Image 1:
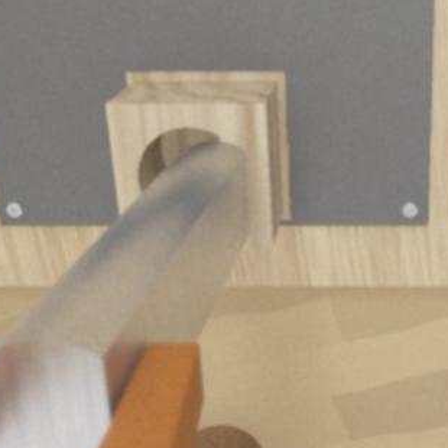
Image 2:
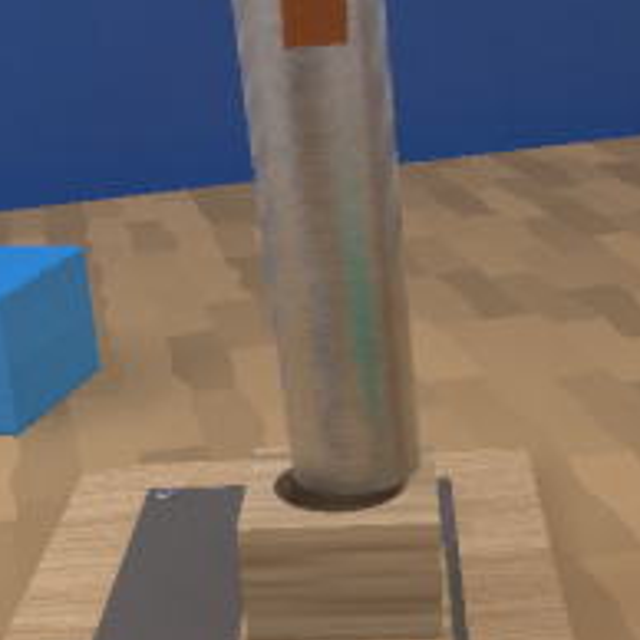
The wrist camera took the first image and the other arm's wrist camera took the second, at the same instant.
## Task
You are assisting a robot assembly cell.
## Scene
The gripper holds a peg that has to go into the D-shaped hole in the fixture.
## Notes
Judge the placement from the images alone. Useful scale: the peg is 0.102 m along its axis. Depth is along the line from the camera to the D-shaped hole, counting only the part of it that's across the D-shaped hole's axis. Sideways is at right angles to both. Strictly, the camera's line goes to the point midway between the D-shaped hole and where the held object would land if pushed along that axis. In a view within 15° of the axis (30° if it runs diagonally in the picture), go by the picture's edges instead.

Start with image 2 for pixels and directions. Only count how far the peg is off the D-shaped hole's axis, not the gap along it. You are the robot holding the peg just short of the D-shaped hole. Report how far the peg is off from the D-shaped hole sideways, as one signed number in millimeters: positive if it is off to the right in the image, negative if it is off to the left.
+3 mm
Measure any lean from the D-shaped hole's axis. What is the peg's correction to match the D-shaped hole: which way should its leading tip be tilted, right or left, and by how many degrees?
Left, 3 degrees
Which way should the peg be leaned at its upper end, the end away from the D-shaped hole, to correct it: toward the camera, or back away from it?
Back away from it
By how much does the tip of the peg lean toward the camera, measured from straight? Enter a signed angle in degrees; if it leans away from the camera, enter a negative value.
-2°
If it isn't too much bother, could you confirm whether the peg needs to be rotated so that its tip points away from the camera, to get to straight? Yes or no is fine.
No
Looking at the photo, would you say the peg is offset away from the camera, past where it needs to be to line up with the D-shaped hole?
Yes
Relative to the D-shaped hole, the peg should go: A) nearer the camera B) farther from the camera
A
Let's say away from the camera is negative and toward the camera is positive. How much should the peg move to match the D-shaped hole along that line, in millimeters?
+6 mm
